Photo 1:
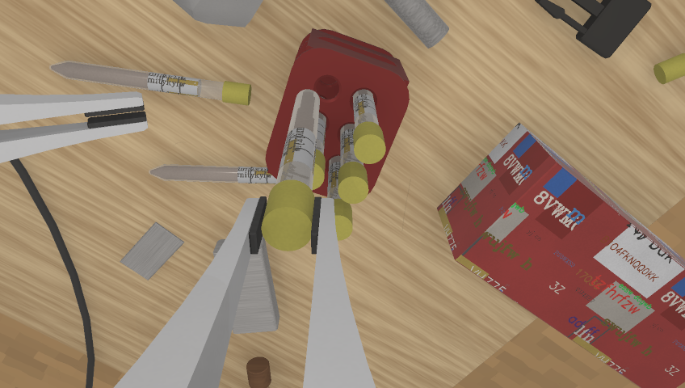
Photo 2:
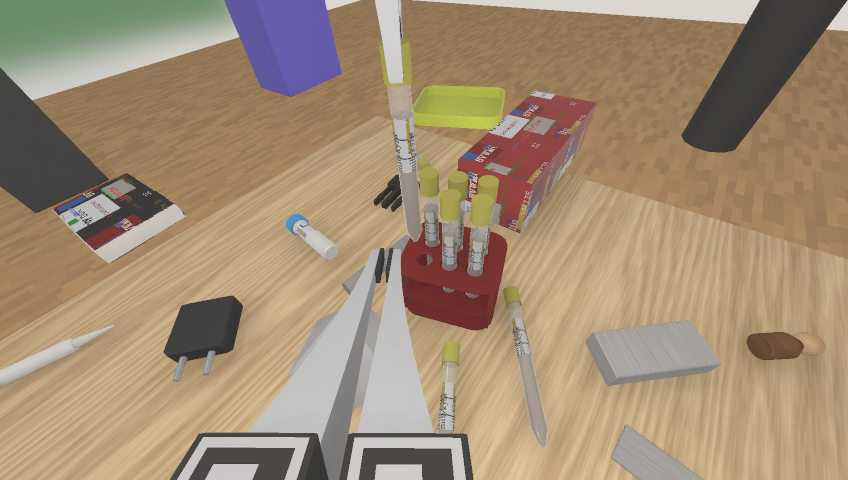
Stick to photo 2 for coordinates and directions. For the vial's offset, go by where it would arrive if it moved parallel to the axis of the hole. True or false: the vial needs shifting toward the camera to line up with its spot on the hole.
False
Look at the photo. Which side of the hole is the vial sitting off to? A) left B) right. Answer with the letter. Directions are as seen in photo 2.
A
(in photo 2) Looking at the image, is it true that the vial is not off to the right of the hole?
Yes
